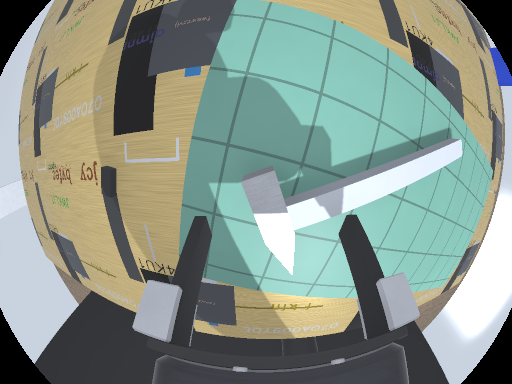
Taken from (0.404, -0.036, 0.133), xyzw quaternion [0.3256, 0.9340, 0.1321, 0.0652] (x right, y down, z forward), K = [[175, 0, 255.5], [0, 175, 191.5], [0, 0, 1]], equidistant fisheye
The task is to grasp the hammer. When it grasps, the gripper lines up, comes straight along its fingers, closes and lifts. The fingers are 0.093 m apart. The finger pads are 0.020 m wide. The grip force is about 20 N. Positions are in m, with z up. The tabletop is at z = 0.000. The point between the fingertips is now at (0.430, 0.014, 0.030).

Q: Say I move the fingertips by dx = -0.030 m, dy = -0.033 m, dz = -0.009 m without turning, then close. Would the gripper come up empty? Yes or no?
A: Yes

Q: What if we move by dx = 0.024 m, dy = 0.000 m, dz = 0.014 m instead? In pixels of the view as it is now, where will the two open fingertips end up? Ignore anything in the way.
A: (181, 252) and (320, 254)

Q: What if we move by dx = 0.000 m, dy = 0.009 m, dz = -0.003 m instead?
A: (218, 232) and (344, 230)
